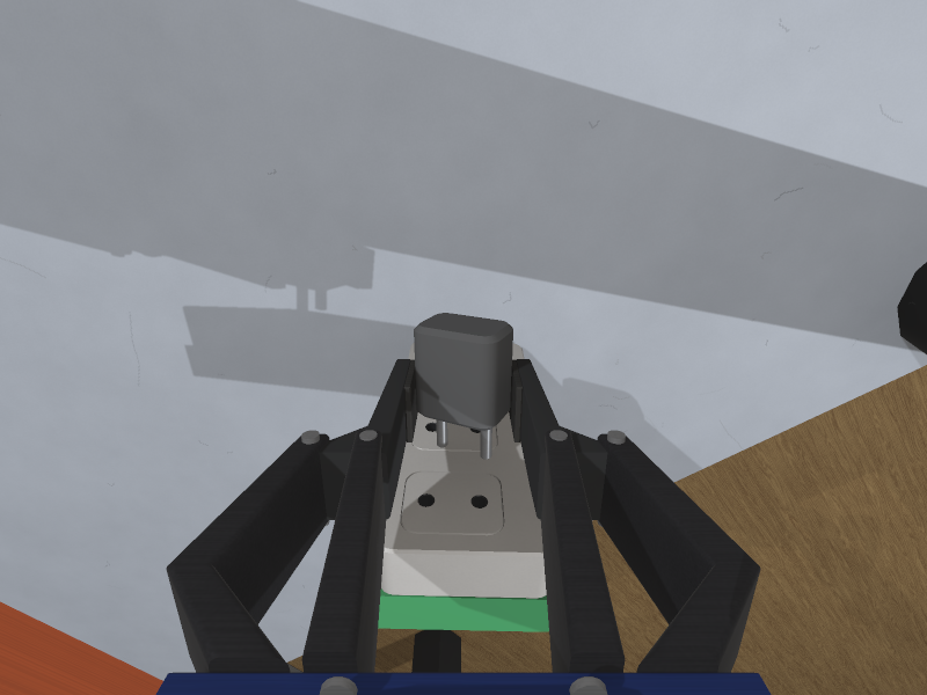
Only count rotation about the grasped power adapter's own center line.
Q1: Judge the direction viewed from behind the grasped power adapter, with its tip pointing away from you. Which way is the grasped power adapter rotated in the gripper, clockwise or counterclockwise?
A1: clockwise
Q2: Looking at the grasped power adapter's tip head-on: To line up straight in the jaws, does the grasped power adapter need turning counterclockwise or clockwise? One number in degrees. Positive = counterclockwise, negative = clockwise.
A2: -26
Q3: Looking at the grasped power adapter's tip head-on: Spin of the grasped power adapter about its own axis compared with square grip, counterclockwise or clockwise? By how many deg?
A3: 26° counterclockwise
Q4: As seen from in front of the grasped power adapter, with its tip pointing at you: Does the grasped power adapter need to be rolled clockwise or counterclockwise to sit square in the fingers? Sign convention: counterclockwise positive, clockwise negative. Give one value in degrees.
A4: -26
